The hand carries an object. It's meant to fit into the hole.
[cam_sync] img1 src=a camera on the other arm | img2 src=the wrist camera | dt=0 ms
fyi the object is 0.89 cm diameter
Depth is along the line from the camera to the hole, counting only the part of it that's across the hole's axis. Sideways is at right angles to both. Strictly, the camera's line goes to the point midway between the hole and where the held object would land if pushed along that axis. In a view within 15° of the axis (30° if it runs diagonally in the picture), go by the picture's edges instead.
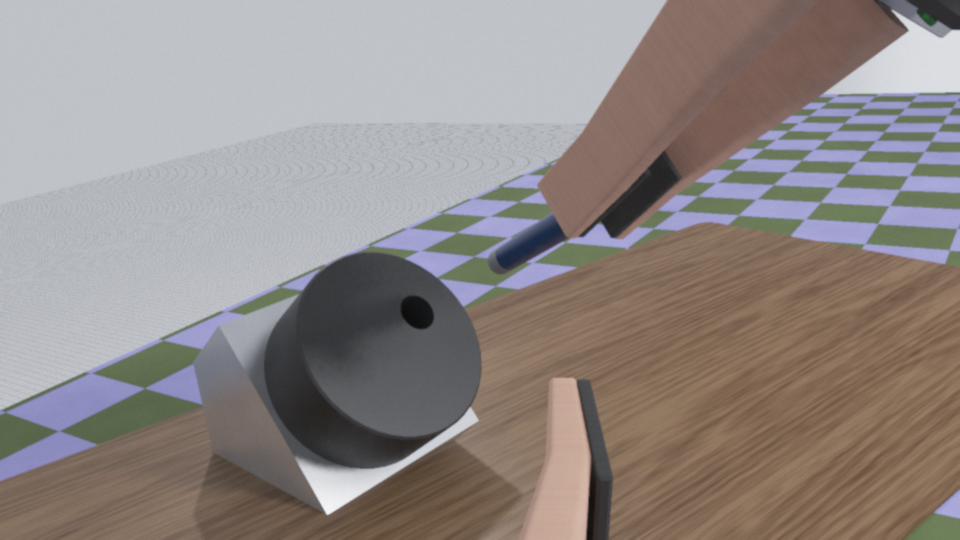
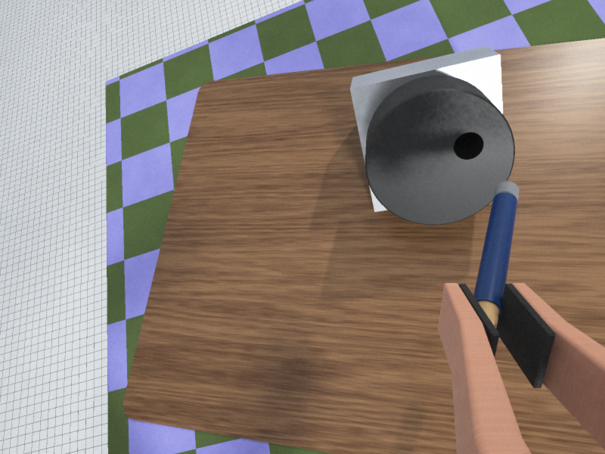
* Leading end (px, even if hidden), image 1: (498, 262)
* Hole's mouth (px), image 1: (417, 312)
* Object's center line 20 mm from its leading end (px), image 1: (521, 248)
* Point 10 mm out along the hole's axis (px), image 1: (430, 300)
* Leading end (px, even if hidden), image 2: (507, 188)
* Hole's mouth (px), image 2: (468, 146)
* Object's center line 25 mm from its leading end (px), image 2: (500, 228)
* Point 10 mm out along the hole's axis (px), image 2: (472, 153)
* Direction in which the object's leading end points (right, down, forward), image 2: [0.41, -0.64, 0.65]
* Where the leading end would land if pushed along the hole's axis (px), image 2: (484, 152)
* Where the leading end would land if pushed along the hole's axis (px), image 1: (438, 317)
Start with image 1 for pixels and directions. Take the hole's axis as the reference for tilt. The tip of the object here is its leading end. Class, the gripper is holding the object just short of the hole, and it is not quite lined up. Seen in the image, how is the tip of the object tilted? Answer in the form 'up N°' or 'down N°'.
up 4°
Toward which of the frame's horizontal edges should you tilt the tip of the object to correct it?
Toward the bottom edge
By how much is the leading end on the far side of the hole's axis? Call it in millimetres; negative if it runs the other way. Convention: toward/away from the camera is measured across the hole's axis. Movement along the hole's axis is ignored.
6
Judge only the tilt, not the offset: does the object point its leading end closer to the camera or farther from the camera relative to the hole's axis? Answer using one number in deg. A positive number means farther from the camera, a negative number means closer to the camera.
21
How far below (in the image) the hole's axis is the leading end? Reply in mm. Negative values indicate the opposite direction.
7
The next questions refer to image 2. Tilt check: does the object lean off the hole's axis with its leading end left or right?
Right
